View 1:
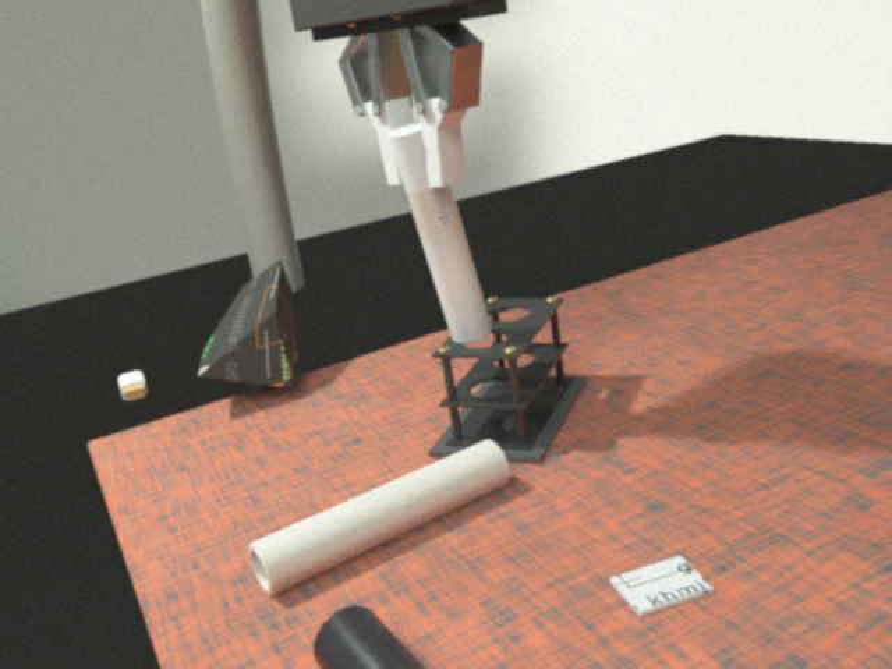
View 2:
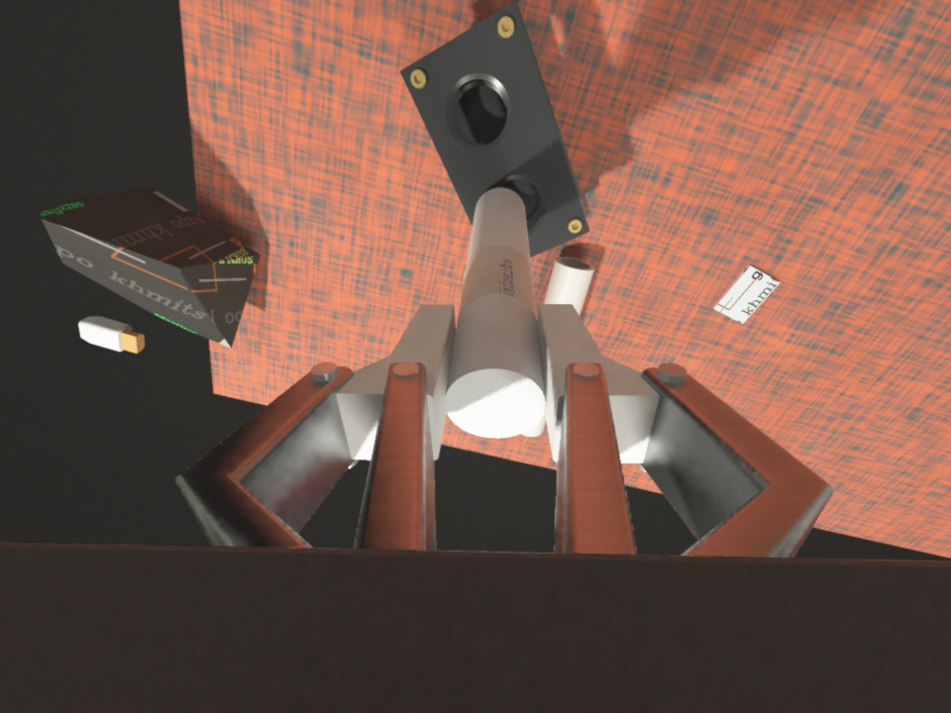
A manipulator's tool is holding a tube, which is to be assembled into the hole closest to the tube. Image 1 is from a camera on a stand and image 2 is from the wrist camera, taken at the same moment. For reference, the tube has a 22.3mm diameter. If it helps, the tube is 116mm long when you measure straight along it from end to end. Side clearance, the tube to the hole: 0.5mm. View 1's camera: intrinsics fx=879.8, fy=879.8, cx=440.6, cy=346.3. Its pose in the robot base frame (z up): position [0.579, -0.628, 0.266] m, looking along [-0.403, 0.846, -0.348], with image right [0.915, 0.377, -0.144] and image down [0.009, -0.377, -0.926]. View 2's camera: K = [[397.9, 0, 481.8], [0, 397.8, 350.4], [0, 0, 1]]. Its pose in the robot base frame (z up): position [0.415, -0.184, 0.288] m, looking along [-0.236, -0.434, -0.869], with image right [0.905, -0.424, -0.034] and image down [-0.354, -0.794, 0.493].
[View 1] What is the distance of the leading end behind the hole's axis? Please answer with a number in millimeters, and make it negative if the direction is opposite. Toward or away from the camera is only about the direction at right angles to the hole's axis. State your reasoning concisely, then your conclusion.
Leading end at [472, 334], hole at [484, 338]
Gap along the axis ≈ 1.9 mm
Pushed straight in, it lands at [472, 337]
Its miss has a component of 2.6 px away from the viewer
Scale that way ≈ 0.64 px/mm
Offset = 2.6 / 0.64 = 4.1 mm
Answer: +4.1
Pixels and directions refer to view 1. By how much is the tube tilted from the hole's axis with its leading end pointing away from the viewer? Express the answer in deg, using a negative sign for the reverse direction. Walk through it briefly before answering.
If it were straight, the tube would be seen about 70° from end-on
It's seen about 64° from end-on
Its tail end leans 70 - 64 = 6° toward the viewer, so its leading end points away from the viewer
Answer: +6
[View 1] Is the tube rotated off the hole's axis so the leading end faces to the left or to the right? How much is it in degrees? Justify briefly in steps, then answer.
Leading end at [472, 334]
50 mm back along its center line: [447, 251]
If it were straight, that would be at [459, 245]
The difference has a component of 13.0 px to the left
At about 1.92 px/mm, that's 13.0 / 1.92 = 6.8 mm
Its tail end leans asin(6.8 / 50) = 8° that way, so its leading end points to the right
Answer: 8 deg right
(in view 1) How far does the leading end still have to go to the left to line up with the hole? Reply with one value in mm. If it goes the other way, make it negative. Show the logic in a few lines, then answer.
Leading end at [472, 334], hole at [484, 338]
Gap along the axis ≈ 1.9 mm
Pushed straight in, it lands at [472, 337]
Its miss has a component of 11.6 px to the left
Scale that way ≈ 1.85 px/mm
Offset = 11.6 / 1.85 = 6.3 mm
Answer: -6.3
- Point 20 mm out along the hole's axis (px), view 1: [479, 303]
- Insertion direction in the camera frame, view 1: [0.14, 0.93, 0.35]
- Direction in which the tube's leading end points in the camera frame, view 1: [0.28, 0.86, 0.44]
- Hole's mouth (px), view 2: [516, 207]
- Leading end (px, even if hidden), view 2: [500, 212]
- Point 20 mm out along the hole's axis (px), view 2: [518, 216]
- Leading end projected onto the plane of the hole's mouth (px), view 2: [500, 211]
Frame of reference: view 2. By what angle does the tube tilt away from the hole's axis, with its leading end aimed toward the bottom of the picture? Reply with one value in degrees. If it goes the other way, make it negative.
-10
